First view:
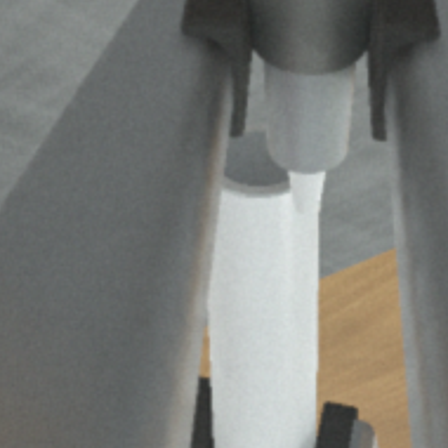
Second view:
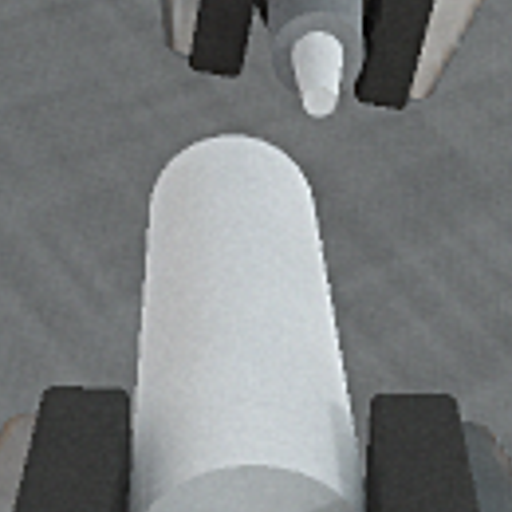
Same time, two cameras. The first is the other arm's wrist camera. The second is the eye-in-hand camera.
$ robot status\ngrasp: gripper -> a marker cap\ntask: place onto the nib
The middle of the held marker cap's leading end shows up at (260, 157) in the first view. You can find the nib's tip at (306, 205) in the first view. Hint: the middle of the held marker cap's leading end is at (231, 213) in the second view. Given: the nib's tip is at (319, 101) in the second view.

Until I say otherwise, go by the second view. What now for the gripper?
Tilt the marker cap's tail end 2 degrees to the left and 8 degrees away from the viewer, pivoting on its leading end. Shift the marker cap 7.8 mm to the right and 9.1 mm toward the viewer. Then push it straight on.
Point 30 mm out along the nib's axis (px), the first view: (302, 365)
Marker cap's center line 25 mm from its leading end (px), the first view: (262, 310)
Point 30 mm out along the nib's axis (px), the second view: (329, 283)
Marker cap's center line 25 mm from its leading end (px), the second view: (238, 333)
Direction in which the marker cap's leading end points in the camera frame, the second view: [-0.04, -0.46, 0.89]
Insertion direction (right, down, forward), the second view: [0.00, -0.58, 0.81]
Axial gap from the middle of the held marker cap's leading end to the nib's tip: 3.6 mm
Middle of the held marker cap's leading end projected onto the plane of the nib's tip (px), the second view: (232, 193)
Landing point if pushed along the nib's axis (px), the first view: (260, 136)
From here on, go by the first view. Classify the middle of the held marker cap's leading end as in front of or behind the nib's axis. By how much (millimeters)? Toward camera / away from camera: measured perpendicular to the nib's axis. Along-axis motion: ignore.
10.7 mm behind
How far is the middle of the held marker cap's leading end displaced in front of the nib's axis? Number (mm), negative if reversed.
-10.7
